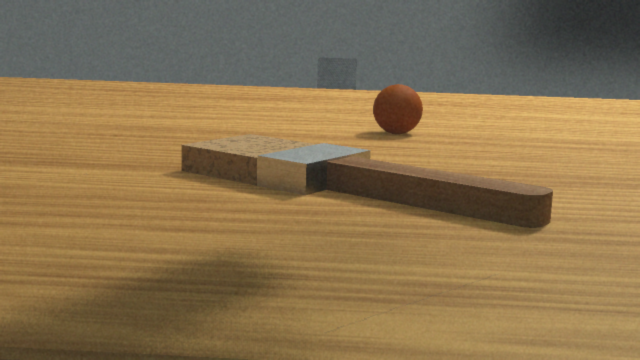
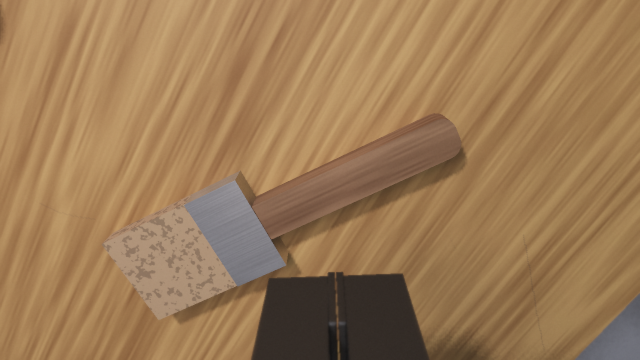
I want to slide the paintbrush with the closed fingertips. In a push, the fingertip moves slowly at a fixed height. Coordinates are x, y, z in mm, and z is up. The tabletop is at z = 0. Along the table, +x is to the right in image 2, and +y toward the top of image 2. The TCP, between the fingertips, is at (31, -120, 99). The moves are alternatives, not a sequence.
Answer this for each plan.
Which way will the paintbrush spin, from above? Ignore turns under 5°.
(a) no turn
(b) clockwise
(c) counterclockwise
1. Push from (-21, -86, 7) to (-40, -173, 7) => c
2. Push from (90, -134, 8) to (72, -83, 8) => c
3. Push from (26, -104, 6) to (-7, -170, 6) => b
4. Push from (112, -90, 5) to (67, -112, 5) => a
